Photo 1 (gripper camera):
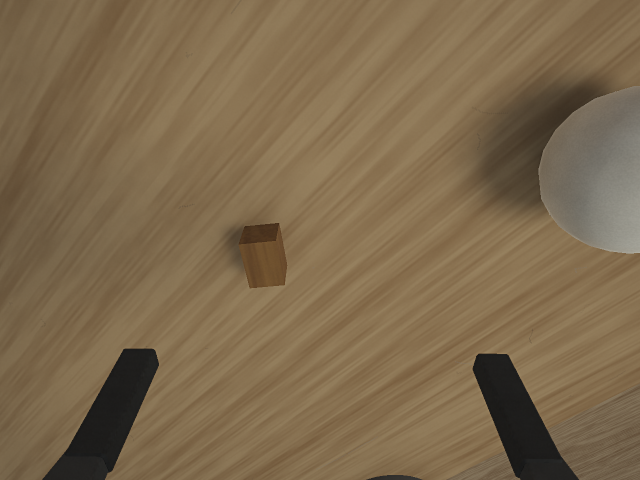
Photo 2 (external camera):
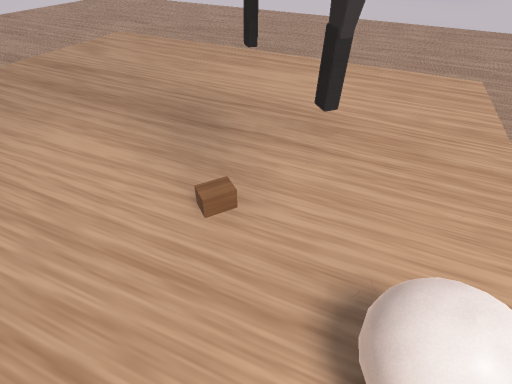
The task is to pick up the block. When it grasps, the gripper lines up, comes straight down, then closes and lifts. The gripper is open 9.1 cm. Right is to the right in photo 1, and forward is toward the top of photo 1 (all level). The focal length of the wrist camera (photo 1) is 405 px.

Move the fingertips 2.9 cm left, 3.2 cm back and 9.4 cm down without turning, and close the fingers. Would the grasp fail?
Yes

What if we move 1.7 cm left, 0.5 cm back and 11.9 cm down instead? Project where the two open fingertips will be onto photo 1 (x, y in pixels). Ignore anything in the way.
[204, 196] and [370, 199]

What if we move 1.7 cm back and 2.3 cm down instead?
[190, 343] and [444, 346]

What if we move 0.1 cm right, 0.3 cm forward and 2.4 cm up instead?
[124, 423] and [513, 428]
